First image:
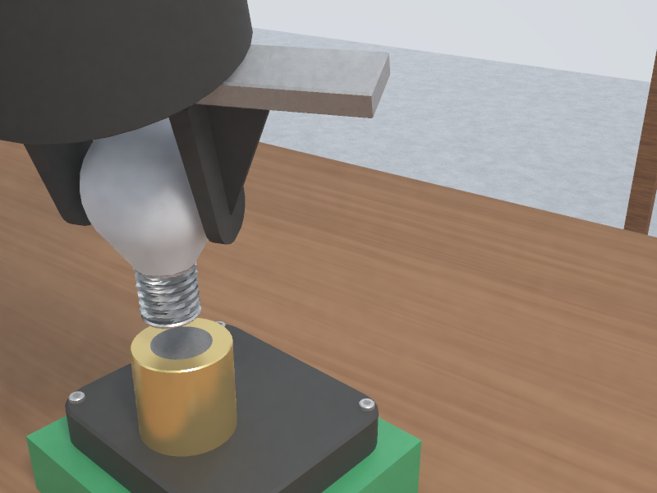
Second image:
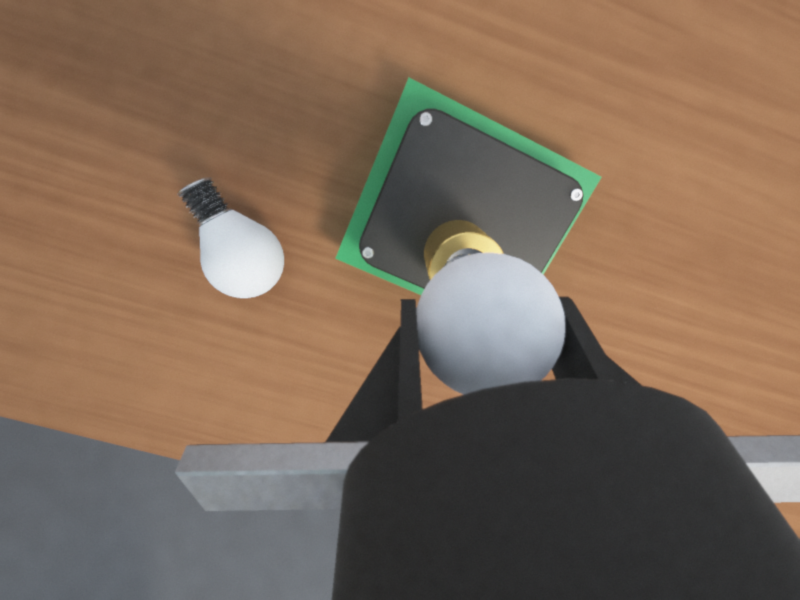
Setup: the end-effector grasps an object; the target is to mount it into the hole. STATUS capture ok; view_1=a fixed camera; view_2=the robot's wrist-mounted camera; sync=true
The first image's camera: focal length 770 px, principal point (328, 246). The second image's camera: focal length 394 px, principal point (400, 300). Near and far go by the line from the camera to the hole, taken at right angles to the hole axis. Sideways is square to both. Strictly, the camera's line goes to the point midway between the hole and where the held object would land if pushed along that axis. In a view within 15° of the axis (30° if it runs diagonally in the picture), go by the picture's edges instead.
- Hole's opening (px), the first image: (181, 342)
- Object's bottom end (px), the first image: (171, 313)
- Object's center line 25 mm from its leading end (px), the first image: (161, 233)
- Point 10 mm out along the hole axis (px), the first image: (178, 311)
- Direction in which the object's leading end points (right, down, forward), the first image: [0.01, 0.89, 0.46]
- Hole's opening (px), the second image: (467, 271)
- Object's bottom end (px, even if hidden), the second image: (463, 276)
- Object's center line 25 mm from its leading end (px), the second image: (477, 304)
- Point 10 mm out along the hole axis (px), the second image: (472, 279)
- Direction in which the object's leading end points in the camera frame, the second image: [0.00, -0.38, 0.92]
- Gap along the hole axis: 8 mm
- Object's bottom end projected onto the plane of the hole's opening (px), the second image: (460, 269)
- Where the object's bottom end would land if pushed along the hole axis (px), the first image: (173, 339)

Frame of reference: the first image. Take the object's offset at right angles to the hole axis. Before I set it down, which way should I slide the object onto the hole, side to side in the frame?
Right

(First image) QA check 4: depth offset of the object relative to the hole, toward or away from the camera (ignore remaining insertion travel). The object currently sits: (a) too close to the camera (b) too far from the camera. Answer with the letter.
b

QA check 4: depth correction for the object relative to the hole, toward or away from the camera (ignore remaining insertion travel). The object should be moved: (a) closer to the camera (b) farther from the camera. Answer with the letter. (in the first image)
a

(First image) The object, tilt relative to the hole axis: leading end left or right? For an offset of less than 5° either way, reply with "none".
none

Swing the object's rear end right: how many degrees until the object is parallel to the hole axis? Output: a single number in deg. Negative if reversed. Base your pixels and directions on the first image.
1

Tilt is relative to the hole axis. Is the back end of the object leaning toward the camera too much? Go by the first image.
Yes

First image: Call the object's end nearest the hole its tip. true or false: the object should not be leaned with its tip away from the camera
true

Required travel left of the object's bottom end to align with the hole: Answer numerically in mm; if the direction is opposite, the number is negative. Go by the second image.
-2

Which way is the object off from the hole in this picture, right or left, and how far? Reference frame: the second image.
Left, 2 mm
